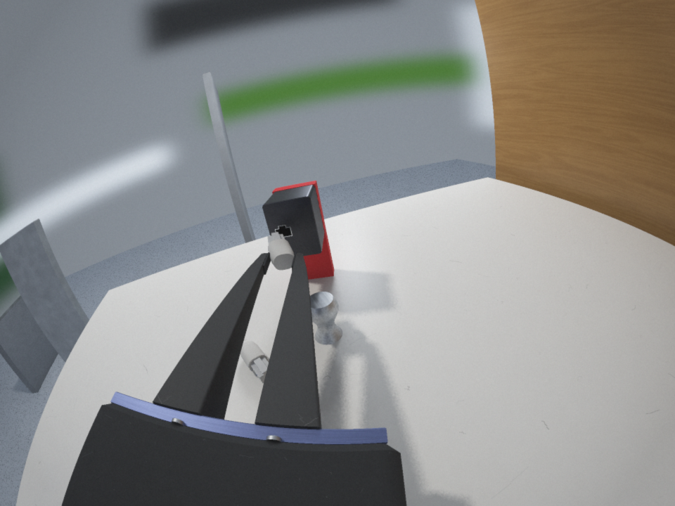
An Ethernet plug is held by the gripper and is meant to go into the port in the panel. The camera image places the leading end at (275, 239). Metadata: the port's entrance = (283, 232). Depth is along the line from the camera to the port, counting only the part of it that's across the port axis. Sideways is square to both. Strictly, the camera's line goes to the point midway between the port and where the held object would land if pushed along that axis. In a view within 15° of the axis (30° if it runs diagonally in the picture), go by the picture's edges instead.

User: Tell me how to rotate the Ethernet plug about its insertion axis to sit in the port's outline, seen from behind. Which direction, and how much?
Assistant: Counterclockwise, 10 degrees

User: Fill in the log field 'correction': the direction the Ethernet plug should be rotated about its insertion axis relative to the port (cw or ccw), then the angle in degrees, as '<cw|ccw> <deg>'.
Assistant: ccw 10

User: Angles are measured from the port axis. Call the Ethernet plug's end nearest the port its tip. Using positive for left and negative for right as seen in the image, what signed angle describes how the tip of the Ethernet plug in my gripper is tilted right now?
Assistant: 19°

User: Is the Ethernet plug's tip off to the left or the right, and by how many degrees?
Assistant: The left, 19°
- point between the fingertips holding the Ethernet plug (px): (282, 256)
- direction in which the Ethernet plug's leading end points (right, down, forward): [-0.35, -0.44, 0.82]
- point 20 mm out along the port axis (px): (278, 243)
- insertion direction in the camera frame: [0.01, -0.46, 0.89]
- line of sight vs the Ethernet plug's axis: 25°
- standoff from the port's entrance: 13.5 mm
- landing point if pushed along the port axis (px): (278, 232)
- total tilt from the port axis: 21°
